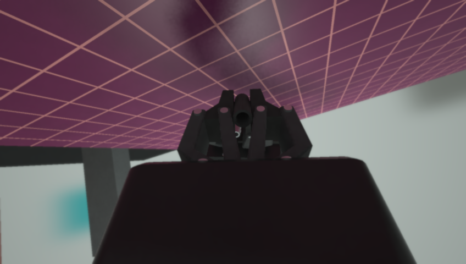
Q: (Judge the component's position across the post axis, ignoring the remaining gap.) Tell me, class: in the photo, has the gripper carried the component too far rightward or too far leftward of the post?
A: It has carried it too far rightward.
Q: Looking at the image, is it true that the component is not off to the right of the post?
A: No
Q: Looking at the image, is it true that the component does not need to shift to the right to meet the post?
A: Yes
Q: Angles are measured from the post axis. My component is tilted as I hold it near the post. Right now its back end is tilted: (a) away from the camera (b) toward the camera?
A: b
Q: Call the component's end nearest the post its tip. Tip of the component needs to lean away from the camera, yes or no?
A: No
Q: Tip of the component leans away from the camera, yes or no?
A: Yes
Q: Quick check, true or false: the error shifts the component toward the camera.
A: True
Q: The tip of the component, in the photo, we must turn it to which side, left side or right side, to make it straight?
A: right
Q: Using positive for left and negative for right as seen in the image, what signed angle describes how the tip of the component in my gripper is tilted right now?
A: 2°
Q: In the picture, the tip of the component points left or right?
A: left
